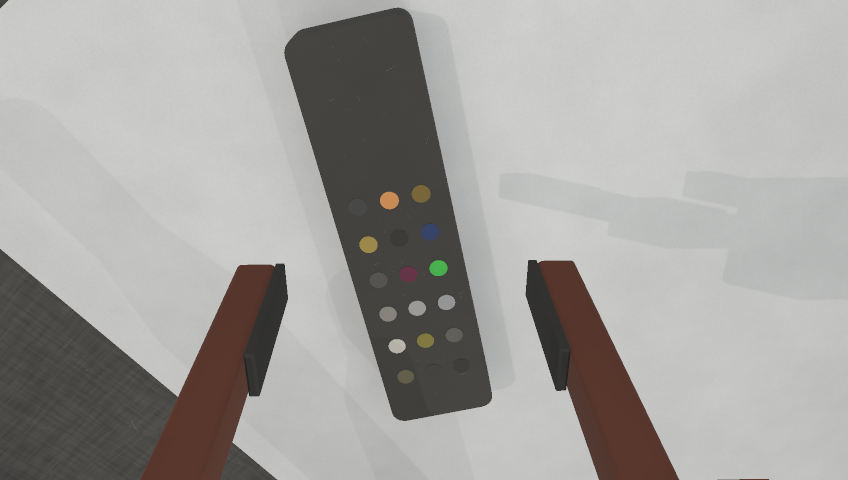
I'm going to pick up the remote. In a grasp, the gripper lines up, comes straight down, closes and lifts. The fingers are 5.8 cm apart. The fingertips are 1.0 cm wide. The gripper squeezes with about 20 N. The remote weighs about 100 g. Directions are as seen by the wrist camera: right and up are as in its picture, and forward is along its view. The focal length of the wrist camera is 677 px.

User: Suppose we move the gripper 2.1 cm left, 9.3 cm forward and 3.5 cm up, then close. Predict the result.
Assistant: A finger hits the remote on the way in.

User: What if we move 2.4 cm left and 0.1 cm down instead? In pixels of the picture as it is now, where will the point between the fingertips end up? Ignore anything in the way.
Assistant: (309, 281)

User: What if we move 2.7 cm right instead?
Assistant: (520, 279)
